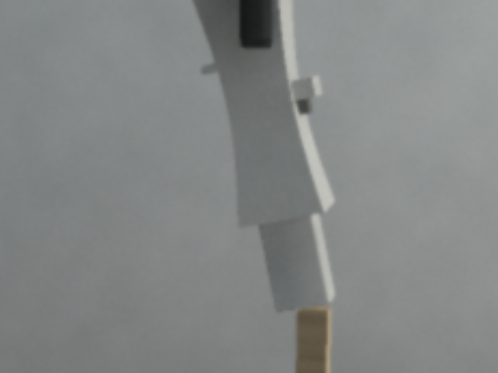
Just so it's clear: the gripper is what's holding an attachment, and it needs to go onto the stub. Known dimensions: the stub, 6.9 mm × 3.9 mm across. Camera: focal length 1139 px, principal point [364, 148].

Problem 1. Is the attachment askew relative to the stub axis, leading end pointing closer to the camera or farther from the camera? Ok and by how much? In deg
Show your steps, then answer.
If it were straight, the attachment would be seen about 76° from end-on
It's seen about 79° from end-on
Its back end leans 79 - 76 = 3° farther from the camera, so its leading end points closer to the camera
Answer: Closer, 3°
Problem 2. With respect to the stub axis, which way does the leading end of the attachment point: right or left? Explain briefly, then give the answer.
Leading end at [306, 304]
50 mm back along its center line: [260, 76]
If it were straight, that would be at [311, 72]
The difference has a component of 51.9 px left
At about 4.73 px/mm, that's 51.9 / 4.73 = 11.0 mm
Its back end leans asin(11.0 / 50) = 13° that way, so its leading end points right
Answer: Right
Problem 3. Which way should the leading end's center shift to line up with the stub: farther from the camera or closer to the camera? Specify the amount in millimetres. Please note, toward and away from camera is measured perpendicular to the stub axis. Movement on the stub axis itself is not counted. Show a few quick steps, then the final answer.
Leading end at [306, 304], stub at [314, 307]
Gap along the axis ≈ 2.2 mm
Pushed straight on, it lands at [305, 313]
Its miss has a component of 6.6 px closer to the camera
Scale that way ≈ 1.16 px/mm
Offset = 6.6 / 1.16 = 5.7 mm
Answer: Farther, 5.7 mm
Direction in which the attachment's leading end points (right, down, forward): [0.19, 0.98, 0.08]
